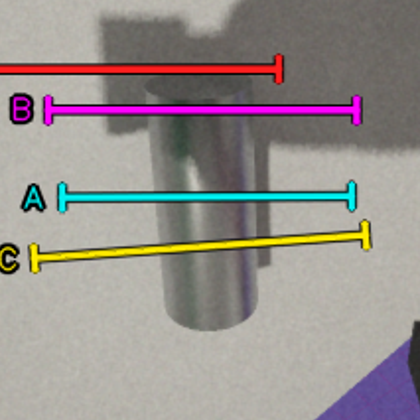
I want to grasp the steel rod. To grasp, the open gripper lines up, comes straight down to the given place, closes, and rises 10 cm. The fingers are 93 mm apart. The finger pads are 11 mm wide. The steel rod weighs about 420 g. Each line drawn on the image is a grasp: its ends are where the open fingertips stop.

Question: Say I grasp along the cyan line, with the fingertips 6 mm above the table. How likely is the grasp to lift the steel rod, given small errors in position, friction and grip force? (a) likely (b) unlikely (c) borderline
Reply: a
